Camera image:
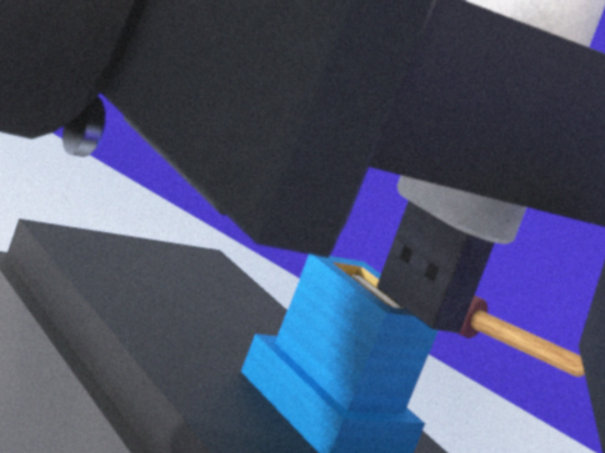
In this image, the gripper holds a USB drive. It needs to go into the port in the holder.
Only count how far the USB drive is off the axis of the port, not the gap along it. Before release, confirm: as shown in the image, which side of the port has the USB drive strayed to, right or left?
Right
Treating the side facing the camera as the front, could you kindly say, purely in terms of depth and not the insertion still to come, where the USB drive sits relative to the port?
In front of it
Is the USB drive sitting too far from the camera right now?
No
